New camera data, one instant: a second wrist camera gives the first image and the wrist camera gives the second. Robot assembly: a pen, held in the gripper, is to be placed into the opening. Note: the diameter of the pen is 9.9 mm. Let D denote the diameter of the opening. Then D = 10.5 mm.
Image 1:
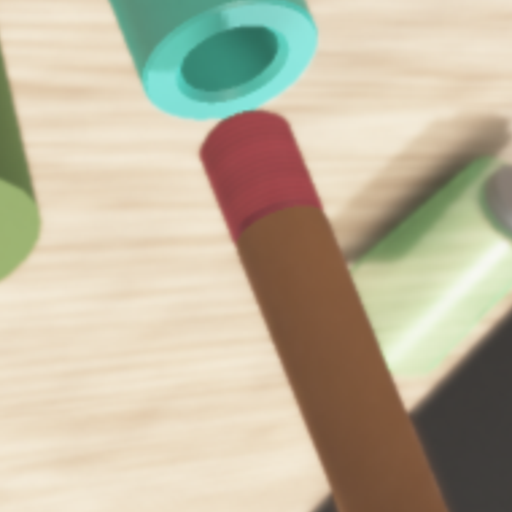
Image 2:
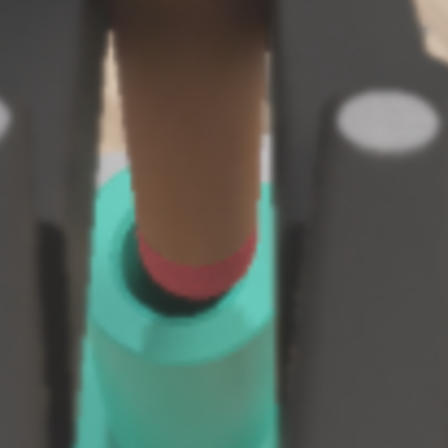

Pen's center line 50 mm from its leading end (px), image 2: (189, 47)
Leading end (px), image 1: (241, 133)
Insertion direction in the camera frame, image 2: [0.01, 0.36, 0.93]
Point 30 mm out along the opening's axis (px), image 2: (172, 158)
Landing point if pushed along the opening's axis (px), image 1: (216, 71)
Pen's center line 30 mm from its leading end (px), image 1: (348, 399)
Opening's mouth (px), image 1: (232, 65)
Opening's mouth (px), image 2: (180, 256)
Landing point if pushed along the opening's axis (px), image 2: (199, 263)
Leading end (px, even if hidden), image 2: (198, 242)
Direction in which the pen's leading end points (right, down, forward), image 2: [0.01, 0.36, 0.93]
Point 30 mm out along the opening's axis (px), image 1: (338, 327)
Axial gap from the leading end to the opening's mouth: 7.3 mm

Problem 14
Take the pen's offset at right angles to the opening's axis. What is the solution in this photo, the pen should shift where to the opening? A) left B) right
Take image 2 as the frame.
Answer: A
